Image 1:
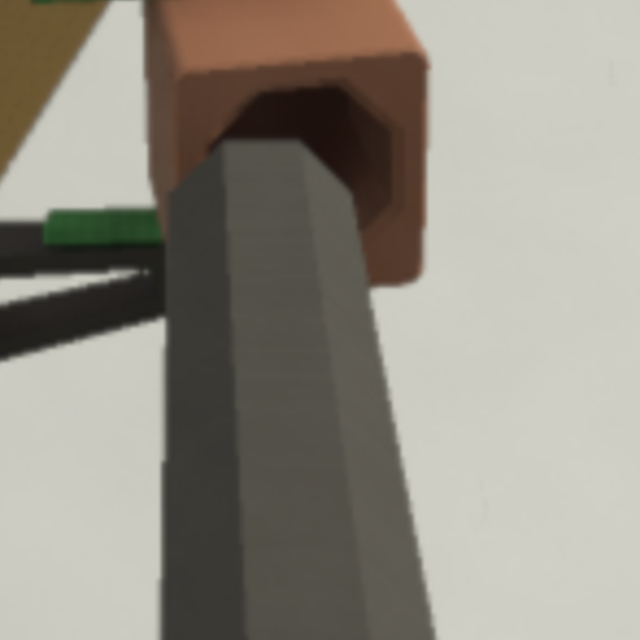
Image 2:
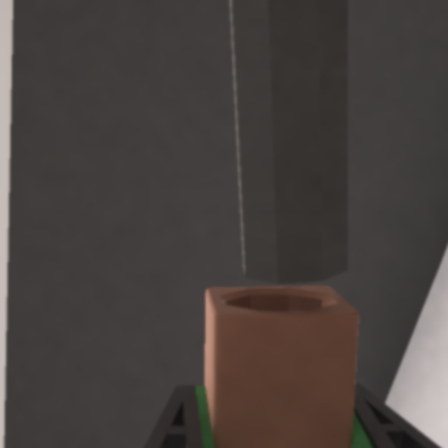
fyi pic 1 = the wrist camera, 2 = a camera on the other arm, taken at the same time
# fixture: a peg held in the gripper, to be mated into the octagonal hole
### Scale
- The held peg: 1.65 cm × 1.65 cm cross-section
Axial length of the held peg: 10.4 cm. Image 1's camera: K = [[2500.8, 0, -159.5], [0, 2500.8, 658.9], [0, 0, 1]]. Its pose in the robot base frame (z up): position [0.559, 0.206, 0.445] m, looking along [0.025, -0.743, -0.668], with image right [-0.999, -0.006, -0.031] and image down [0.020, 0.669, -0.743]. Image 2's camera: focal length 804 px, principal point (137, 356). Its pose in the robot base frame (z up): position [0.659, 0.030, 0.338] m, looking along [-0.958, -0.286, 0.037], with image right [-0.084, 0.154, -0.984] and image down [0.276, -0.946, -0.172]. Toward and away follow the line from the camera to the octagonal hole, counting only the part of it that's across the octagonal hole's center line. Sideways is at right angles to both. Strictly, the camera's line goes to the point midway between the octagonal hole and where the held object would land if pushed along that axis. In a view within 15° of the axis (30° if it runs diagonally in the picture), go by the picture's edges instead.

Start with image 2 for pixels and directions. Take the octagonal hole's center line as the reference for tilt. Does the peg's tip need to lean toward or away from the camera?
It needs to lean toward the camera.

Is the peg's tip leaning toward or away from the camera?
It's leaning away from the camera.

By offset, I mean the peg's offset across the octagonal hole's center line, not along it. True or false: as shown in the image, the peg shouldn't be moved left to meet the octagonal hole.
False

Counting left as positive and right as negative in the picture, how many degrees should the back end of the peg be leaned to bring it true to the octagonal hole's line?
-3°

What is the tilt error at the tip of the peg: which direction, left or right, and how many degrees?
Right, 3°

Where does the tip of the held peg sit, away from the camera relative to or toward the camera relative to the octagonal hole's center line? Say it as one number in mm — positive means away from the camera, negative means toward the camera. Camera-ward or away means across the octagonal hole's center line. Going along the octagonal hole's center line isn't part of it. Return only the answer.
-4

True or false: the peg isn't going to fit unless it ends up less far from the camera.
False
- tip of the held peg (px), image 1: (257, 229)
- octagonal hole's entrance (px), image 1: (300, 180)
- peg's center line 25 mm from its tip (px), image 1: (265, 325)
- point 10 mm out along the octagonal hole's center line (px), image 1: (316, 221)
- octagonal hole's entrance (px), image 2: (277, 298)
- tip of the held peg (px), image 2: (294, 268)
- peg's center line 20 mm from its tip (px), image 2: (290, 145)
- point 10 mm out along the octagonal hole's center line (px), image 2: (278, 241)
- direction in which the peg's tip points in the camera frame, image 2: [0.10, 0.92, 0.37]
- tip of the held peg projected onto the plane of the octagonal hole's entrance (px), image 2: (292, 304)
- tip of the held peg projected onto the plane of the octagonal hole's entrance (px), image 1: (248, 204)

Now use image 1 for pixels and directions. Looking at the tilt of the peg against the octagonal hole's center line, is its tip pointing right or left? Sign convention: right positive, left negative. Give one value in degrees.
+4

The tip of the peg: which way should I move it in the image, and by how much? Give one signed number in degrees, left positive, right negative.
4°
